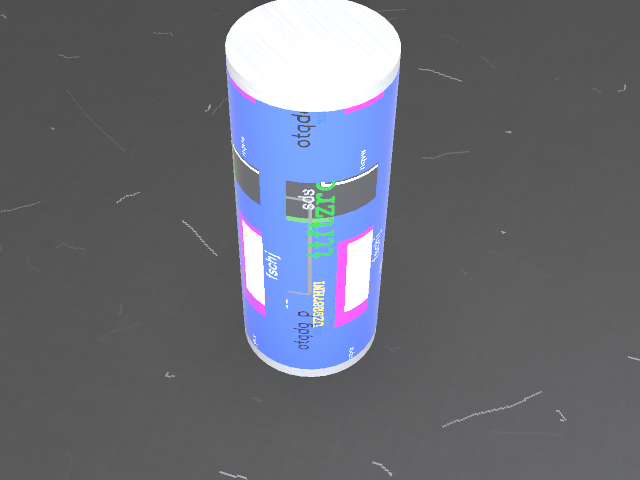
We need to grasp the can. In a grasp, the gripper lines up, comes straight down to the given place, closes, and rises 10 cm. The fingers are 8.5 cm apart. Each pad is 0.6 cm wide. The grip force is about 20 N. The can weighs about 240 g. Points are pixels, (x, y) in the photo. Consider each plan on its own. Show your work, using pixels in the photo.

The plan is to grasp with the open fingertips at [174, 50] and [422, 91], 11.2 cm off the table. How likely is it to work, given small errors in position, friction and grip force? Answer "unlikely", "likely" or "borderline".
Way in: clear.
The fingers overlap it by 2.2 cm from their tips.
They meet a corner or a slope.
That's too steep for friction to hold.
Answer: unlikely

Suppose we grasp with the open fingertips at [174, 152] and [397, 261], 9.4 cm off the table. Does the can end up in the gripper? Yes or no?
Way in: clear.
The fingers overlap it by 3.9 cm from their tips.
They meet a corner or a slope.
That's too steep for friction to hold.
Answer: No

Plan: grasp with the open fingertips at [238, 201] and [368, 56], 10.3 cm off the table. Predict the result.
Way in: clear.
The fingers overlap it by 3.1 cm from their tips.
Width at the pads: 5.2 cm
Once gripped, the pads press on it head-on.
Weight: about 240 g
Center of mass: [311, 203], 0.2 cm horizontally from the middle of where it's gripped
The pads can hold that.
Answer: It's held firmly, and lifts cleanly.

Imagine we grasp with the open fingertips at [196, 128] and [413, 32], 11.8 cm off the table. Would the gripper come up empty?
Way in: clear.
The fingers overlap it by 1.6 cm from their tips.
Width at the pads: 5.2 cm
Once gripped, the pads press on it head-on.
Weight: about 240 g
Center of mass: [311, 203], 0.4 cm horizontally from the middle of where it's gripped
The pads can hold that.
Answer: No.

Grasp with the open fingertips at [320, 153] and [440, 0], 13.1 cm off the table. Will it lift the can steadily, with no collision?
Way in: clear.
The fingers overlap it by 0.3 cm from their tips.
They meet a corner or a slope.
That's too steep for friction to hold.
Answer: No
